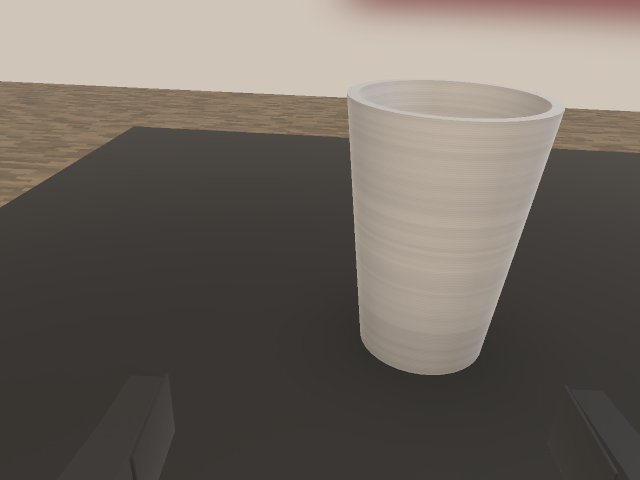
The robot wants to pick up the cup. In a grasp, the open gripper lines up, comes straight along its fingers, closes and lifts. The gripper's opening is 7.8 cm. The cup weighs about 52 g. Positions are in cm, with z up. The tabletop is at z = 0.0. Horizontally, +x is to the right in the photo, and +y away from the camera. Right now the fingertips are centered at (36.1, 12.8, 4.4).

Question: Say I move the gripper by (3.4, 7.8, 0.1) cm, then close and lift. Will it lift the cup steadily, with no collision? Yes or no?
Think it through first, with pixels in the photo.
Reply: Open fingertips: (331, 235) and (564, 243)
Their height above the table: 4.5 cm
Way in: clear.
The fingers overlap it by 2.1 cm from their tips.
Width at the pads: 5.4 cm
Once gripped, the pads press on it about 10° from head-on.
Weight: about 52 g
Center of mass: (433, 232)
The pads can hold that.
Answer: Yes
